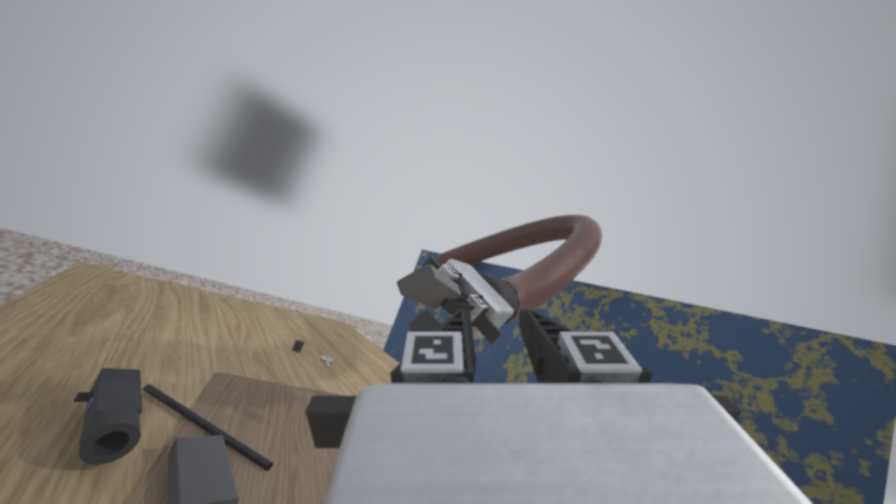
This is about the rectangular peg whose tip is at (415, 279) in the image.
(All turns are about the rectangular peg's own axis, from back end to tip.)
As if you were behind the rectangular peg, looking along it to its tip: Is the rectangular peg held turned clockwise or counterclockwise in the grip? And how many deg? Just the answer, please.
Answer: counterclockwise, 17°
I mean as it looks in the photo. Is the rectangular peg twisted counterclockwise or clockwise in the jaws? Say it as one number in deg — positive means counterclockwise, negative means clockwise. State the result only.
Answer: -17
